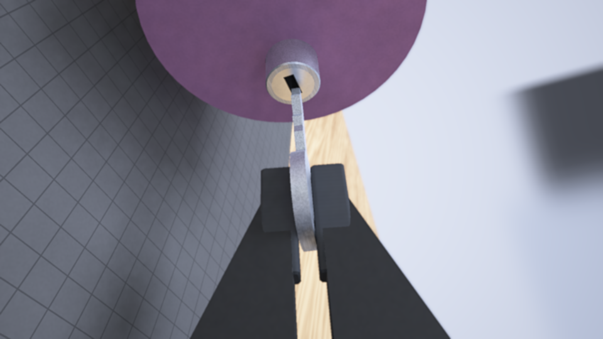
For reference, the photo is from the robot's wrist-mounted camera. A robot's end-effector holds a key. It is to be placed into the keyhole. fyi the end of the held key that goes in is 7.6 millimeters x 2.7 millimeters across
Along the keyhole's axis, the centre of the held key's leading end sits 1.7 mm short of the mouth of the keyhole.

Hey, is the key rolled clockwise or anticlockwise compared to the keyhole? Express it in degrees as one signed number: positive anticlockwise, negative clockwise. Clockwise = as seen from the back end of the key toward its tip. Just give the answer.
-12

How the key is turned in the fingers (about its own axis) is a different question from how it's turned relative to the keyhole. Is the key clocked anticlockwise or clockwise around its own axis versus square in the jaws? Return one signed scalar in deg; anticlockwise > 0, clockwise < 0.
5

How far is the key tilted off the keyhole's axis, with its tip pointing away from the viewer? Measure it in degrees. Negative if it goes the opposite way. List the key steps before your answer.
If it were straight, the key would be seen about 42° from end-on
It's seen about 44° from end-on
Its back end leans 44 - 42 = 2° away from the viewer, so its tip points toward the viewer
So: -2

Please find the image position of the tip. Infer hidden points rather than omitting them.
x=296, y=91

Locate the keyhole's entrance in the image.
x=293, y=85

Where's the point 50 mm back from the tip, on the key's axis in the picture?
x=308, y=237

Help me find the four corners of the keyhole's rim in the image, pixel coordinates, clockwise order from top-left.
x=283, y=77, x=293, y=73, x=302, y=92, x=292, y=95

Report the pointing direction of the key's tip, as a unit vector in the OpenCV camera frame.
[-0.07, -0.83, 0.55]

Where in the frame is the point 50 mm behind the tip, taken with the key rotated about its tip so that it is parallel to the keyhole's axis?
x=306, y=235

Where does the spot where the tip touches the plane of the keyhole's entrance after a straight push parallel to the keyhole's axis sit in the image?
x=295, y=87
